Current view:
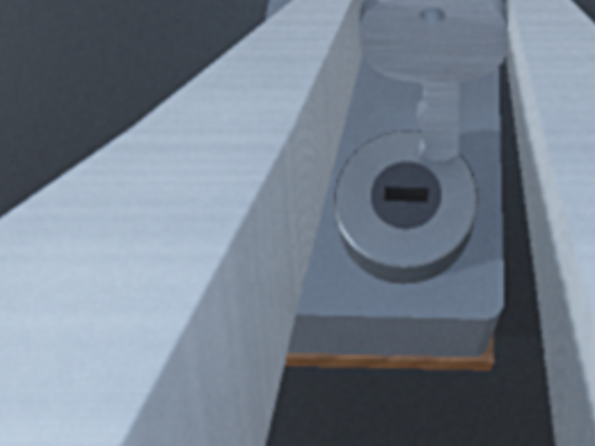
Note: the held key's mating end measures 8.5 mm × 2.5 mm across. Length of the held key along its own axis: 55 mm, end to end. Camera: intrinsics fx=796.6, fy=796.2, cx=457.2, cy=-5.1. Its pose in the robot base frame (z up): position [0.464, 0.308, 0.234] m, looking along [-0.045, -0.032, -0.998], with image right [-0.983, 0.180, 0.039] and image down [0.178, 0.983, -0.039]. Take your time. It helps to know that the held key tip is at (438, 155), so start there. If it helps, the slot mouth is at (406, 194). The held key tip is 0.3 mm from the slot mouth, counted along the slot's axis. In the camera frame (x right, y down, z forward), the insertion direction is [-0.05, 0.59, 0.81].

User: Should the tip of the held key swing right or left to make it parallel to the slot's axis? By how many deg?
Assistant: left, 3°
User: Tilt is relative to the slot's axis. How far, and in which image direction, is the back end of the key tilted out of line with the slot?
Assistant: 3° to the left
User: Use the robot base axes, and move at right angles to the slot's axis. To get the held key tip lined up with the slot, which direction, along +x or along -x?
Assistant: +x
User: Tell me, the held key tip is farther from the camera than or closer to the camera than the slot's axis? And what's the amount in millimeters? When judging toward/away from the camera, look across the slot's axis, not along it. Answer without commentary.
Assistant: farther, 8.6 mm
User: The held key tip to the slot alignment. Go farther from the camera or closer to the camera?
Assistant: closer
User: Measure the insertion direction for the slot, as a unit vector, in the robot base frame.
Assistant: [0.12, 0.54, -0.83]
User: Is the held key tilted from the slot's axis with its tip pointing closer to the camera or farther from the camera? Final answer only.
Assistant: closer
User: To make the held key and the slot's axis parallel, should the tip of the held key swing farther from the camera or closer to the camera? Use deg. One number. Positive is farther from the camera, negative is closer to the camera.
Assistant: 3
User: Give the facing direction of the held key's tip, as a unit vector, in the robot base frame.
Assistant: [0.08, 0.60, -0.80]
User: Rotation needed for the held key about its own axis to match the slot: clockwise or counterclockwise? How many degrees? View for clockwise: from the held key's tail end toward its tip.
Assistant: 0°
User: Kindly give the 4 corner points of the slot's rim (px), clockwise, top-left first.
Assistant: (384, 186), (428, 187), (428, 202), (383, 201)
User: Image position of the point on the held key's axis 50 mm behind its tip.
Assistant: (432, 8)
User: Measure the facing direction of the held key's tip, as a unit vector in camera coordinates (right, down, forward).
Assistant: [0.00, 0.63, 0.78]
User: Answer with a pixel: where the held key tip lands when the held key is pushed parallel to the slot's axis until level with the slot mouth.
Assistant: (438, 156)
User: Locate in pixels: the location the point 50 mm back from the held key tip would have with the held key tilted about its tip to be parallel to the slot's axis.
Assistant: (449, 21)
